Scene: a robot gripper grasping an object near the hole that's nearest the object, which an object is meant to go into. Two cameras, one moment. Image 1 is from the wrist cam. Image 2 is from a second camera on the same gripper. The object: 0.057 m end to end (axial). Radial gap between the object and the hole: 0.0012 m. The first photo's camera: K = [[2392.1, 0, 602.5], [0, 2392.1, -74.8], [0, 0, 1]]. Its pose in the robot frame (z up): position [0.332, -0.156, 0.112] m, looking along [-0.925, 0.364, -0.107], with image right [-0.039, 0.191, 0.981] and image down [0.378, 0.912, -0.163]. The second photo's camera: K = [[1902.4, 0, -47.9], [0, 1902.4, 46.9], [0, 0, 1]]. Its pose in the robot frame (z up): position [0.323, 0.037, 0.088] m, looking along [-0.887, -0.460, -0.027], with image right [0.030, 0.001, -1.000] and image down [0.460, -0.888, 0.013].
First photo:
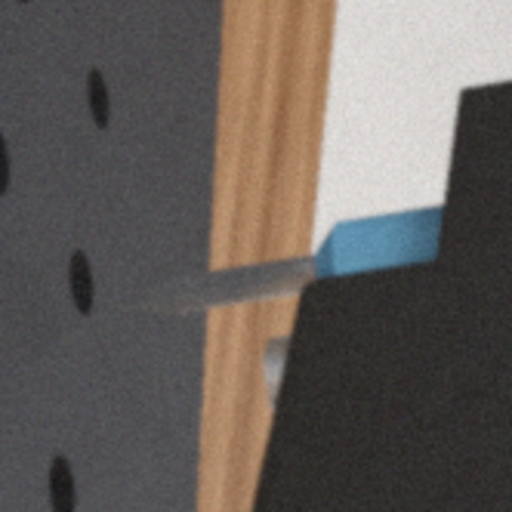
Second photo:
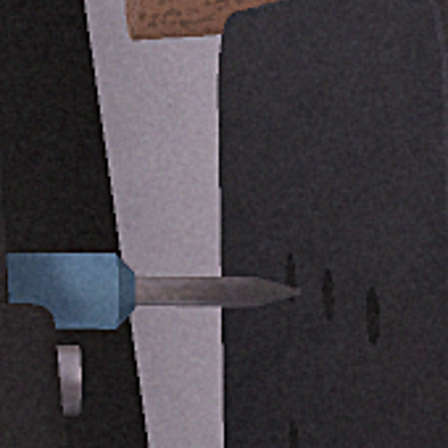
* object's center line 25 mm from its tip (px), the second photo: [40, 290]
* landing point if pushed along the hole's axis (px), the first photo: [81, 310]
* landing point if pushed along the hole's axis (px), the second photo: [332, 291]
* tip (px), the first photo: [121, 304]
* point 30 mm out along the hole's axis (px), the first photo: [455, 225]
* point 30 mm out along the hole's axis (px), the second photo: [20, 299]
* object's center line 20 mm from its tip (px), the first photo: [372, 263]
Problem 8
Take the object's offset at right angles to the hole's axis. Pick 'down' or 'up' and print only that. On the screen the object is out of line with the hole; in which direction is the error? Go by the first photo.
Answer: down
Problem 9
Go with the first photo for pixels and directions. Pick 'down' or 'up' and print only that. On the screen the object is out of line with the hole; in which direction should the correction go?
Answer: up
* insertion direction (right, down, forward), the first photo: [-0.98, 0.16, 0.11]
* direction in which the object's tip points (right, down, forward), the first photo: [-0.98, 0.17, 0.08]
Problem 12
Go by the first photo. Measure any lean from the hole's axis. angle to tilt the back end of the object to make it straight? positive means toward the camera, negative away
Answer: +2°
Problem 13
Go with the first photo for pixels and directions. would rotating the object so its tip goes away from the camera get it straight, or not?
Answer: yes
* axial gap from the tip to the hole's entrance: 3.2 mm
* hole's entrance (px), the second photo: [328, 294]
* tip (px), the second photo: [300, 291]
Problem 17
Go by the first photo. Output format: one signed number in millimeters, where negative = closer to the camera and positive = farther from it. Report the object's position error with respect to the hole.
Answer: -0.7
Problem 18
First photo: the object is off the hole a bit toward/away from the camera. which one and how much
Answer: toward, 0.7 mm
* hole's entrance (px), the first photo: [81, 282]
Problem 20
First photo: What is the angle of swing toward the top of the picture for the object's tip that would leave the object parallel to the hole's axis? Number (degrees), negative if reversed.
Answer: 1
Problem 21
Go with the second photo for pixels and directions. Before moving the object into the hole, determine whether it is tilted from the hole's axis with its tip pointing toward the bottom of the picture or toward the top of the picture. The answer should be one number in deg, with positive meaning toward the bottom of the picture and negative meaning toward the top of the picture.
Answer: 1
